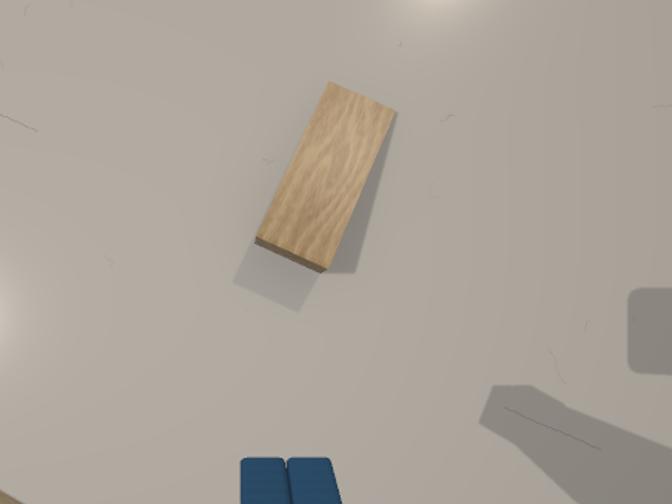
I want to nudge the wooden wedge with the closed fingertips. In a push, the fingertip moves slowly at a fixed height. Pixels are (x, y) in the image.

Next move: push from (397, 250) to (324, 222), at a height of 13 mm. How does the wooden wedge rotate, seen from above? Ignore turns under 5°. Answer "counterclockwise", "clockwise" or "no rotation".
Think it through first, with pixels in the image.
In the image, it goes mostly left.
The center of mass is at (317, 195).
The push's line passes below the center of mass.
Pushing left, below the center of mass, turns it clockwise.
Answer: clockwise
